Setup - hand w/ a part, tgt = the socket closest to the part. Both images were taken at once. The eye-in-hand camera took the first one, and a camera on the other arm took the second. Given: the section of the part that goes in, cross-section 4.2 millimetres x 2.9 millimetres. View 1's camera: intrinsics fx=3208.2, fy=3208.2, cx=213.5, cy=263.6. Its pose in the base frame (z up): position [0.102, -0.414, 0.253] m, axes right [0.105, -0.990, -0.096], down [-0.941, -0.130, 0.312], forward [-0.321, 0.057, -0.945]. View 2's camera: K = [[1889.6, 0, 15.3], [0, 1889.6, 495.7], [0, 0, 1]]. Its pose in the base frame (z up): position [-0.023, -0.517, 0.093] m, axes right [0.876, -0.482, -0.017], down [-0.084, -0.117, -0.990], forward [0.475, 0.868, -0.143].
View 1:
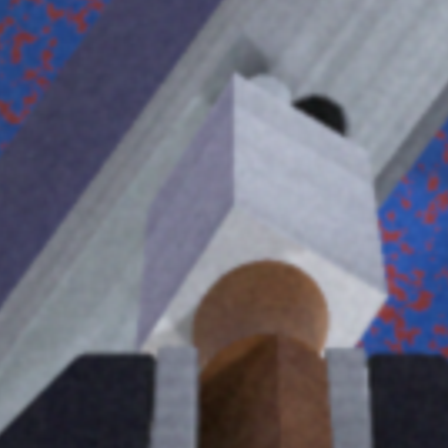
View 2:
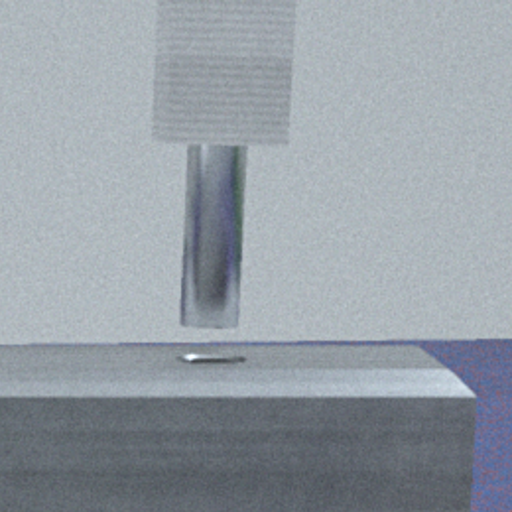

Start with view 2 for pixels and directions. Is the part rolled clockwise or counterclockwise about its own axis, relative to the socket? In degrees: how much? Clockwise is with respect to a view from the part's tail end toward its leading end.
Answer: 3 degrees counterclockwise
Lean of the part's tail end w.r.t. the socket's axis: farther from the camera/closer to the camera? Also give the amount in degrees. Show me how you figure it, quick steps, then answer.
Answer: If it were straight, the part would be seen about 82° from end-on
It's seen about 83° from end-on
Its tail end leans 83 - 82 = 1° farther from the camera, so its leading end points closer to the camera
Final answer: 1 degree farther
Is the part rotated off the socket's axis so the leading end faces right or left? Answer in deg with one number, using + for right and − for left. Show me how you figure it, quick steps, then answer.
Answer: Leading end at (208, 325)
20 mm back along its center line: (223, 38)
If it were straight, that would be at (215, 38)
The difference has a component of 7.4 px right
At about 14.53 px/mm, that's 7.4 / 14.53 = 0.5 mm
Its tail end leans asin(0.5 / 20) = 1° that way, so its leading end points left
Final answer: -1
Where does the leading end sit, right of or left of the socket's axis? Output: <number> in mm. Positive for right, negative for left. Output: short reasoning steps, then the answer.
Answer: Leading end at (208, 325), socket at (211, 359)
Gap along the axis ≈ 1.8 mm
Pushed straight in, it lands at (208, 351)
Its miss has a component of 3.4 px left
Scale that way ≈ 14.18 px/mm
Offset = 3.4 / 14.18 = 0.2 mm
Final answer: -0.2
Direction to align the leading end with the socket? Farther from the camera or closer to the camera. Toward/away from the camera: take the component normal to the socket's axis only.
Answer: Closer
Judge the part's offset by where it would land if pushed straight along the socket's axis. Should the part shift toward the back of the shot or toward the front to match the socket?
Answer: Toward the front
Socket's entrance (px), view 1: (308, 136)
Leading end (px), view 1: (257, 110)
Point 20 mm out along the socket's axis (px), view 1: (313, 263)
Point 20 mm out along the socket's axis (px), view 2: (218, 65)
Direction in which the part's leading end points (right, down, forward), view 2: [-0.03, 0.98, 0.22]
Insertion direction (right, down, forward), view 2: [0.00, 0.97, 0.23]
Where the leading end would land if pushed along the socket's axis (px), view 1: (257, 100)
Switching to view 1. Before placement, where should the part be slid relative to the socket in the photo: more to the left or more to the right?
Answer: It should be slid more to the right.
